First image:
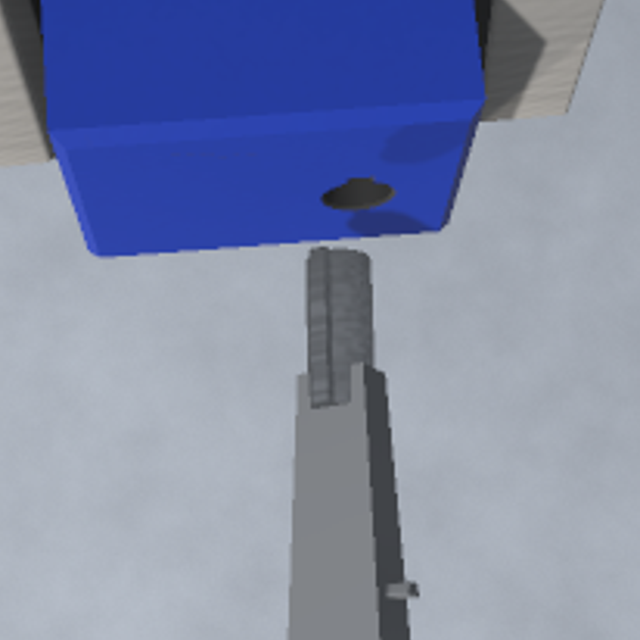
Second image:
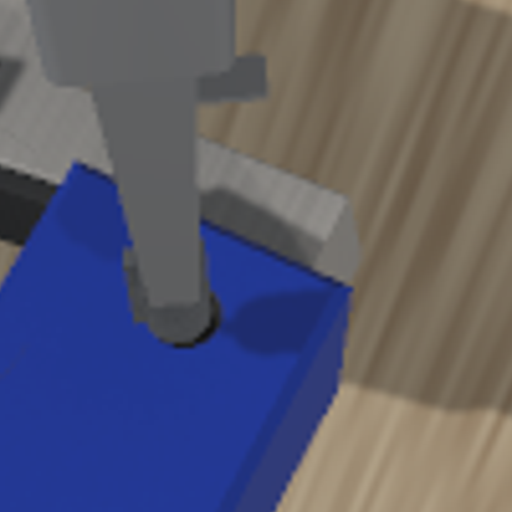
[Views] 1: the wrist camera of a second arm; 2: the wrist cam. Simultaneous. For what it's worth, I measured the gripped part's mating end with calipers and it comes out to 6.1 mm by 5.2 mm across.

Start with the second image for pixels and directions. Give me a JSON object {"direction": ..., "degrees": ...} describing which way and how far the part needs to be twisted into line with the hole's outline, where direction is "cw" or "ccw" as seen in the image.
{"direction": "cw", "degrees": 32}
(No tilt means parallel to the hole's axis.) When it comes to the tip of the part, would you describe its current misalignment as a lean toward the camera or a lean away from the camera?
Away
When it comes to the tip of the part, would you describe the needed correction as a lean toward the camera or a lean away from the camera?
Toward
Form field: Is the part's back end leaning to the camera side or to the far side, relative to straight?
The back end leans 3° to the camera side.
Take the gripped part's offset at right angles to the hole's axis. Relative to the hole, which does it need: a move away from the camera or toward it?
away
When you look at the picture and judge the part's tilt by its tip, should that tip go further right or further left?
The tip should go further left.
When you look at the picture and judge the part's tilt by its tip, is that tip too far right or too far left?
The tip is too far right.
